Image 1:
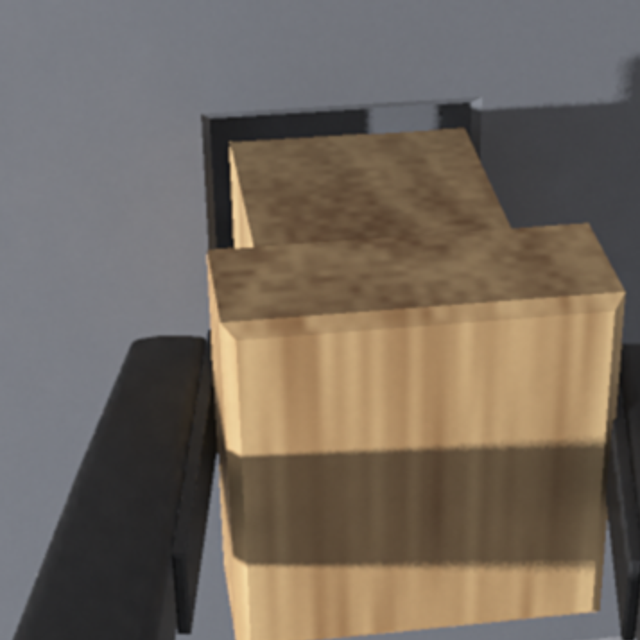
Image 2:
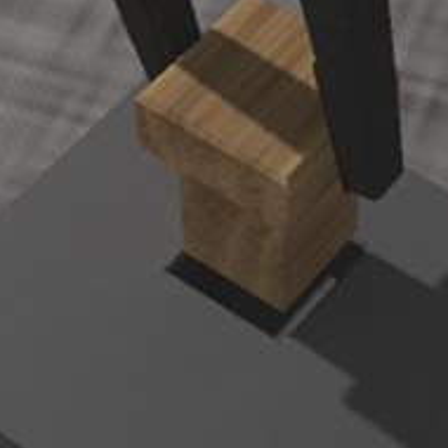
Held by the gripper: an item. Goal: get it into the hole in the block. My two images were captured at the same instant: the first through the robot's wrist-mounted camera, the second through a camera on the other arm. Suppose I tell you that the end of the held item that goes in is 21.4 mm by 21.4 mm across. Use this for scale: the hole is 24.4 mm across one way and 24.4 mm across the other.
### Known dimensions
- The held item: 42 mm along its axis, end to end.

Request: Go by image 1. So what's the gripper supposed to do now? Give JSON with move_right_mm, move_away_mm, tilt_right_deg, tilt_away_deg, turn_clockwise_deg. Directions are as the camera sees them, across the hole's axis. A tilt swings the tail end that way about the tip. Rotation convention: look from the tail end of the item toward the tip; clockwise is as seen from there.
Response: {"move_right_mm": -0.2, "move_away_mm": 1.0, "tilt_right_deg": 0, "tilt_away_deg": 0, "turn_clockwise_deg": 0}
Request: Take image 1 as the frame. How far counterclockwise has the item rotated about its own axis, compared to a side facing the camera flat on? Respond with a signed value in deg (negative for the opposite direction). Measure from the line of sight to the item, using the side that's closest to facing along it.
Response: -15
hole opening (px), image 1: (344, 232)
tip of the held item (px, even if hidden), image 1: (347, 235)
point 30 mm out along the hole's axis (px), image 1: (396, 396)
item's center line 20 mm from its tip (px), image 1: (380, 341)
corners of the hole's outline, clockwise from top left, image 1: (210, 121), (473, 105), (466, 333), (222, 353)
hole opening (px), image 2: (267, 258)
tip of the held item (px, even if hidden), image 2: (270, 244)
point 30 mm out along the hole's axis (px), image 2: (265, 145)
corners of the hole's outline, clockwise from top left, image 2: (254, 181), (365, 246), (282, 340), (168, 269)
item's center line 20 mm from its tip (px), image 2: (269, 170)
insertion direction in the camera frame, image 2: [0.01, 0.72, 0.69]
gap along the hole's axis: 3 mm
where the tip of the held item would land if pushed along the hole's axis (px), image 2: (271, 254)
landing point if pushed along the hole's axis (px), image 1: (343, 223)
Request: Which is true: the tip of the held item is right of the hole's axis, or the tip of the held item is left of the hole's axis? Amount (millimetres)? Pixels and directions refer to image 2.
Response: 1 mm right
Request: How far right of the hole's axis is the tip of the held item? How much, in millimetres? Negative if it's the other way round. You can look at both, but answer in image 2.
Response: 1
